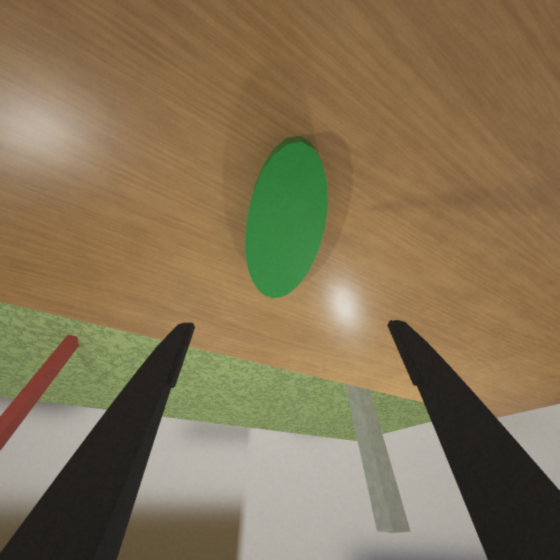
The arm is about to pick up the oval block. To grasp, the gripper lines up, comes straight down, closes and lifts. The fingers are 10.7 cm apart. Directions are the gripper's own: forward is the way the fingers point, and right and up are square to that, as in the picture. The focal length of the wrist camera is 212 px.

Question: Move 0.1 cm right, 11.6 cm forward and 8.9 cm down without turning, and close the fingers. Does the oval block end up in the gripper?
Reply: No.
